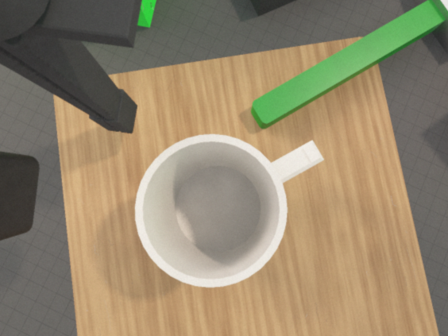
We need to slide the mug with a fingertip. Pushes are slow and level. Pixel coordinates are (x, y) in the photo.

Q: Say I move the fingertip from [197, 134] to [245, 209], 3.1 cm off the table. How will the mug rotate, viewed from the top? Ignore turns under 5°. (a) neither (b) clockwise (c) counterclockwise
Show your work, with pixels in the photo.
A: In the photo, it goes mostly down.
The center of mass is at [224, 203].
The push's line passes right of the center of mass.
Pushing down, right of the center of mass, turns it clockwise.
Answer: b
